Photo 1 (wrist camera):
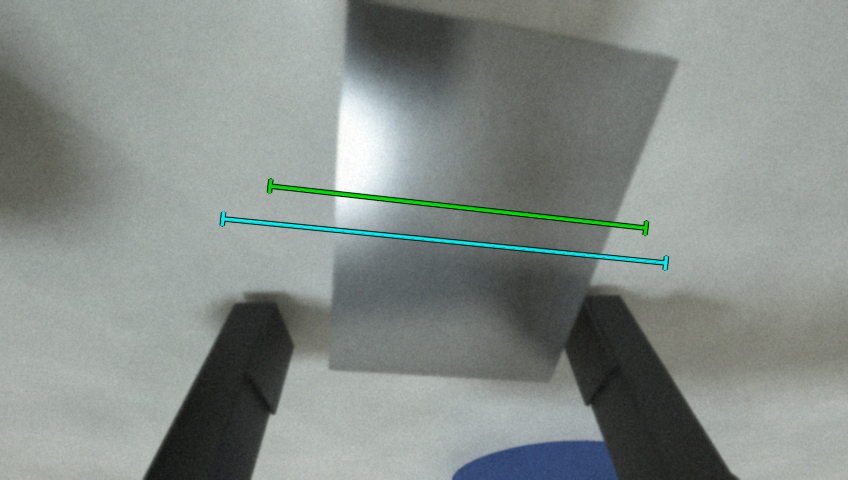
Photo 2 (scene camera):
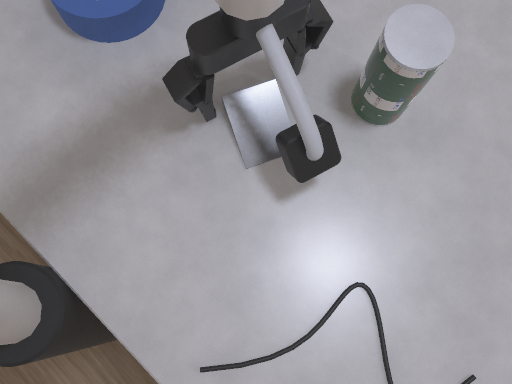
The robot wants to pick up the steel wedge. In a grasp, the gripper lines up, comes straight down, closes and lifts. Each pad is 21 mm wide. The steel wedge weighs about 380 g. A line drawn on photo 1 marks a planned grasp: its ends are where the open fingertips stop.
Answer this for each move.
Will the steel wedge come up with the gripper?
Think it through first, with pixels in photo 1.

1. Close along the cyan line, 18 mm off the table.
Open fingertips: [222, 218] and [665, 263]
Way in: clear.
Between the pads: nothing. They close 3 mm short of it.
Answer: No.
